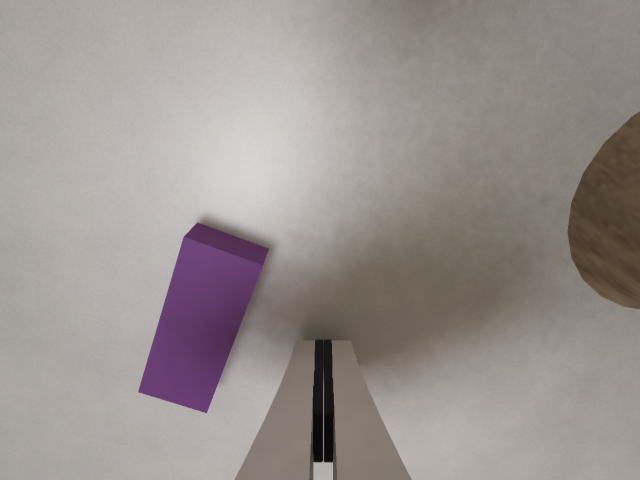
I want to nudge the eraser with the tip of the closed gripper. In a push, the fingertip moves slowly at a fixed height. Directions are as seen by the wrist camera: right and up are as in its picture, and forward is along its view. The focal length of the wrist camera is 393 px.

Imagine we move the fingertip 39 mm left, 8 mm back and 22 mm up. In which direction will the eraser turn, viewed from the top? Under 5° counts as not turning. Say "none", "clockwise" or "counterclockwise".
counterclockwise

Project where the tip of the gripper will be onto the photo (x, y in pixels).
[195, 295]

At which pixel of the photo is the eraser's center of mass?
[202, 321]
